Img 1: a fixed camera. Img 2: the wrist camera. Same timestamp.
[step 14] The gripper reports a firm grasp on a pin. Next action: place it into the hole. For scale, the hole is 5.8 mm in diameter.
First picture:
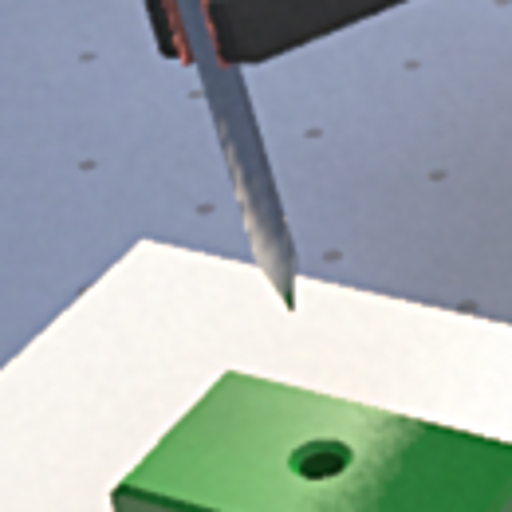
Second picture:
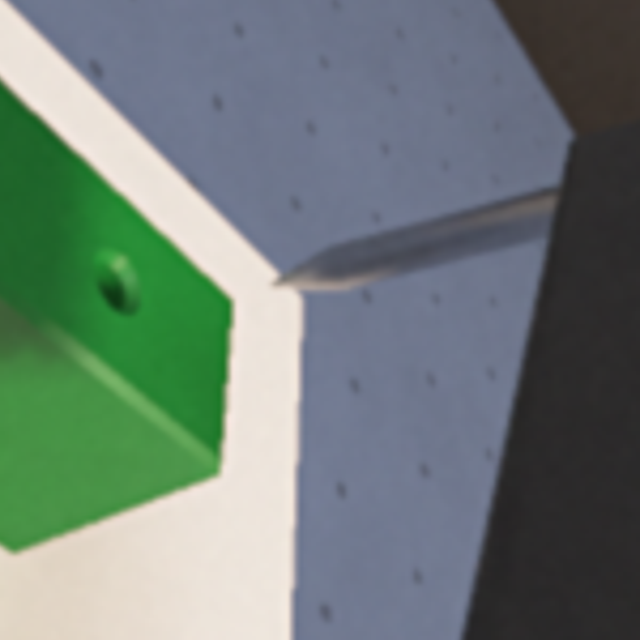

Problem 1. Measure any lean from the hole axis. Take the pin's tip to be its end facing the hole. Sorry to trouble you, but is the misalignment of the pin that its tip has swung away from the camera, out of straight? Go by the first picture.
No
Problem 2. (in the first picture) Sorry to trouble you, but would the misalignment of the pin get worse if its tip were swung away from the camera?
No
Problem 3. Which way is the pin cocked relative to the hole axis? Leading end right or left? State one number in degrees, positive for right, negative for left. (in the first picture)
8
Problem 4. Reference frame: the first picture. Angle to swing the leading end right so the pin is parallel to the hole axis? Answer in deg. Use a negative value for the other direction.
-8
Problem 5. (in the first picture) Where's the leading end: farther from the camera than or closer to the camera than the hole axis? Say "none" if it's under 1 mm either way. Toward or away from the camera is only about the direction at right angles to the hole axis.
farther
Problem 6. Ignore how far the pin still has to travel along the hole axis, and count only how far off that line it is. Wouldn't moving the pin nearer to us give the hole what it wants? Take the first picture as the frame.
Yes
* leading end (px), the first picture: (292, 311)
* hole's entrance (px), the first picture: (320, 458)
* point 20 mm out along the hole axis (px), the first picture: (302, 327)
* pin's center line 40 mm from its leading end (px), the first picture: (204, 19)
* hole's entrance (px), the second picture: (117, 282)
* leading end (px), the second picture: (272, 284)
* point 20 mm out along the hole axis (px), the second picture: (266, 215)
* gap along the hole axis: 17.7 mm
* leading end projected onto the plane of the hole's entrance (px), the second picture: (140, 341)
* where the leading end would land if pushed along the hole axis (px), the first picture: (308, 425)
